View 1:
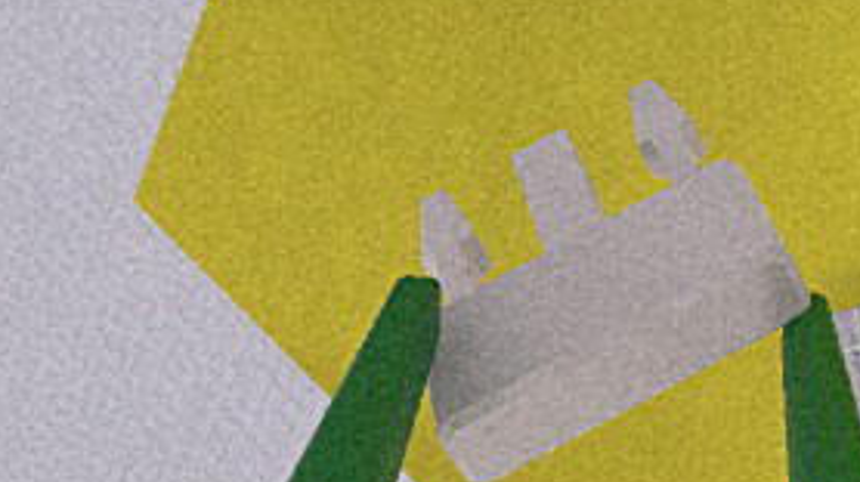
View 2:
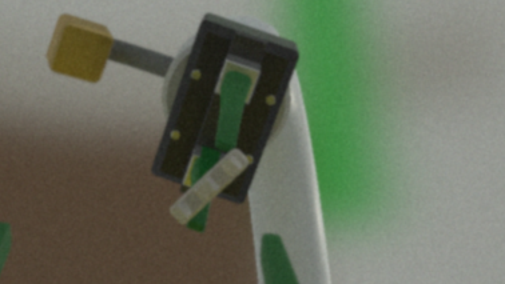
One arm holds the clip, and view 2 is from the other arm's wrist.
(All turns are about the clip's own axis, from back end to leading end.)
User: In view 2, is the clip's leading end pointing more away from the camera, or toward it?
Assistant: toward
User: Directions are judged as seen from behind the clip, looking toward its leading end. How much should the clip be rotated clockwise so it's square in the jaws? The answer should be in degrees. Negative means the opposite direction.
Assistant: 27
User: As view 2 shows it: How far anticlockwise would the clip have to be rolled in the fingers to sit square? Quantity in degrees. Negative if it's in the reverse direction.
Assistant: 27
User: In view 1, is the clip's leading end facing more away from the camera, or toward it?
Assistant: away
